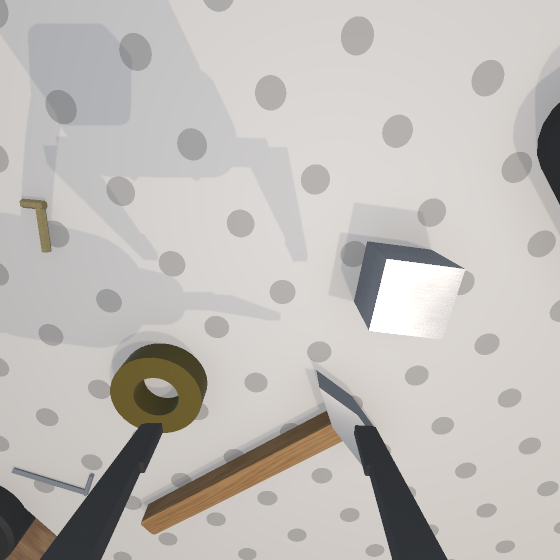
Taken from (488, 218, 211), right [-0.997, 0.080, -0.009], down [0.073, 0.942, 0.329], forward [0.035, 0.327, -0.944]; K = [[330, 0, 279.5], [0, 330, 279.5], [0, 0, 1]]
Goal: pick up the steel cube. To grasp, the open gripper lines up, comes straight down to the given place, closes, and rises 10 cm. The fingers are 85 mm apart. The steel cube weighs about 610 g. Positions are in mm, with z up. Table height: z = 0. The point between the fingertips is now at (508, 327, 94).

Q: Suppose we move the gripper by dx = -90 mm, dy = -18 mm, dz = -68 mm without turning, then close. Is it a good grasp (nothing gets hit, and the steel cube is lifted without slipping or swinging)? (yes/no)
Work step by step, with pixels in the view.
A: Open fingertips: (340, 312) and (480, 313)
Their height above the table: 26 mm
Way in: clear.
The fingers overlap it by 16 mm from their tips.
Width at the pads: 42 mm
Once gripped, the pads press on it head-on.
Weight: about 610 g
Center of mass: (402, 287), 15 mm horizontally from the middle of where it's gripped
The pads can hold that.
Answer: yes

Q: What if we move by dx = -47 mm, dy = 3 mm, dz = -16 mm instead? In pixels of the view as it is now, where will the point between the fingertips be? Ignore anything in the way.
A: (356, 402)

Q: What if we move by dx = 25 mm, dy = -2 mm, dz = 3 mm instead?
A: (201, 433)

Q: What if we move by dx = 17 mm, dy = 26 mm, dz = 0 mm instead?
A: (227, 473)

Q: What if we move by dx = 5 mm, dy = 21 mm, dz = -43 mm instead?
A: (258, 401)

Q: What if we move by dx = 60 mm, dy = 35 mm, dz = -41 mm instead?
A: (169, 428)

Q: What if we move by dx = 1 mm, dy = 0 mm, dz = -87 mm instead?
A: (266, 333)

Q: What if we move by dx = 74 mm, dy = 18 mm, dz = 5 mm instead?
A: (99, 478)

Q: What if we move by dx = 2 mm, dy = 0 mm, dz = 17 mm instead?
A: (250, 460)
